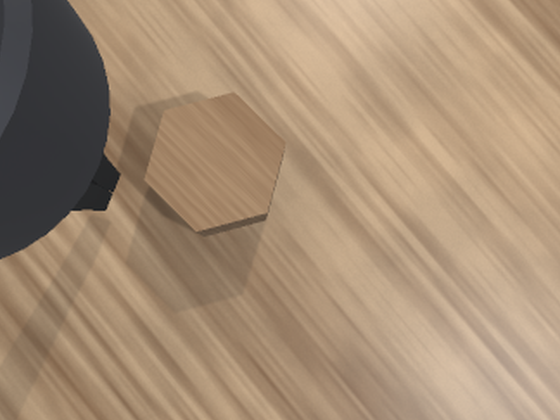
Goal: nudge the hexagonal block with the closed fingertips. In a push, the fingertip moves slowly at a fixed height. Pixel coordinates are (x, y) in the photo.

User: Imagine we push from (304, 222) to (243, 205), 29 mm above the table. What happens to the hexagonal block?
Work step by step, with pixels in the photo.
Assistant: In the photo, it goes mostly left.
The center of mass is at (218, 168). Projected to the push's height, it's at (216, 164).
The push's line passes below the center of mass.
Pushing left, below the center of mass, turns it clockwise.
Answer: It slides, and turns clockwise by about 10° (seen from above).
